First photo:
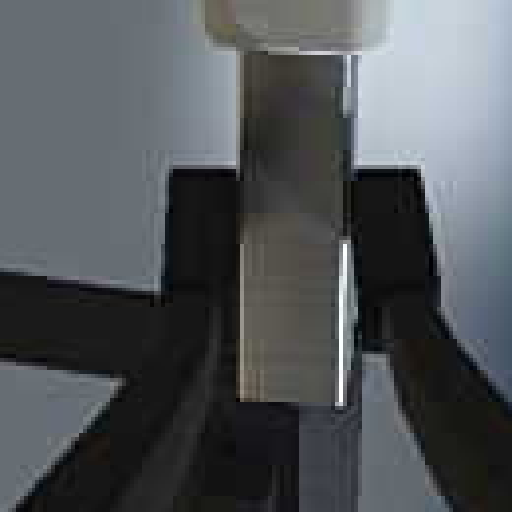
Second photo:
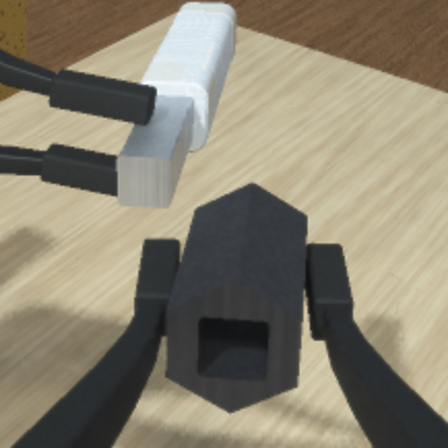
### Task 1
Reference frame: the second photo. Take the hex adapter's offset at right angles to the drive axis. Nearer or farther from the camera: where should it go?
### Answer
nearer

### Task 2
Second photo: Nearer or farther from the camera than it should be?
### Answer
farther

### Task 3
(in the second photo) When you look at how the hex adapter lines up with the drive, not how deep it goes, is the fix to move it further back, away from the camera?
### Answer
No

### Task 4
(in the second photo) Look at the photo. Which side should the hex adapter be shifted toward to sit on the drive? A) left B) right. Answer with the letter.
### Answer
A
